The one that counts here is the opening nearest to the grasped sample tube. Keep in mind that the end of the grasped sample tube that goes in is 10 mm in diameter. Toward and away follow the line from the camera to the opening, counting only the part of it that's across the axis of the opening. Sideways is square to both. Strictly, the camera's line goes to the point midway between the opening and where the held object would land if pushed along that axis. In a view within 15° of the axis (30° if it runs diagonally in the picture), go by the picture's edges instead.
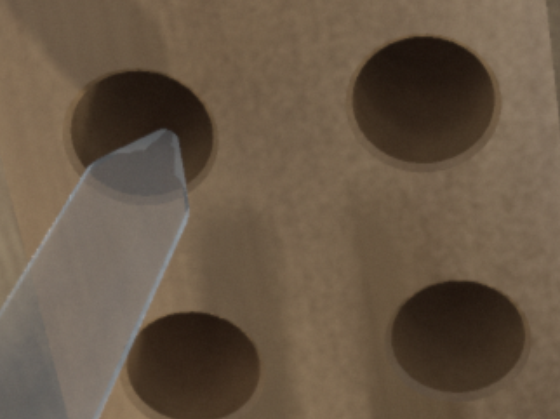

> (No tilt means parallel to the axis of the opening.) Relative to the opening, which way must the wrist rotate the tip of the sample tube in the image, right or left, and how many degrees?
Left, 5 degrees
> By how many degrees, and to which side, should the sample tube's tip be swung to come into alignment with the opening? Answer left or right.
5 degrees, left
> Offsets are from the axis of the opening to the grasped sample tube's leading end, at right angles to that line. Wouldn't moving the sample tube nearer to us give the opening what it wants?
No
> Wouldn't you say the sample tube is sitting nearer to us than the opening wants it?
Yes
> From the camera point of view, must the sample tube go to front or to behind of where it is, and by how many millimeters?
To behind, 2.3 mm
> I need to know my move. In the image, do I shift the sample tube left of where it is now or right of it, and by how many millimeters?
Left of it, 2.3 mm
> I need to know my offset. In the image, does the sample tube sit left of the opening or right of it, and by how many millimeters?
Right of it, 2.3 mm
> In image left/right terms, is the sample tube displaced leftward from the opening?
No
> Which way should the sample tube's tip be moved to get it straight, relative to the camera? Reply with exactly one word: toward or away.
away
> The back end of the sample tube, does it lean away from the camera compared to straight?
Yes
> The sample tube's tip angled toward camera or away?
toward
